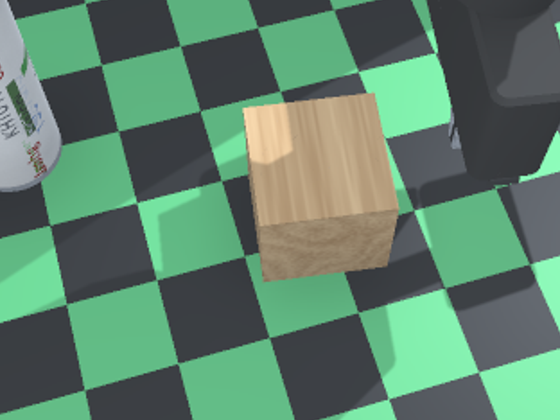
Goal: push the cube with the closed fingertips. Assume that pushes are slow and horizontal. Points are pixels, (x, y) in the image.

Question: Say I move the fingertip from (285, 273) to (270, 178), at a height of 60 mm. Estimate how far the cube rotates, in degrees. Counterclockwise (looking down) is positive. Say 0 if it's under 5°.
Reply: -27
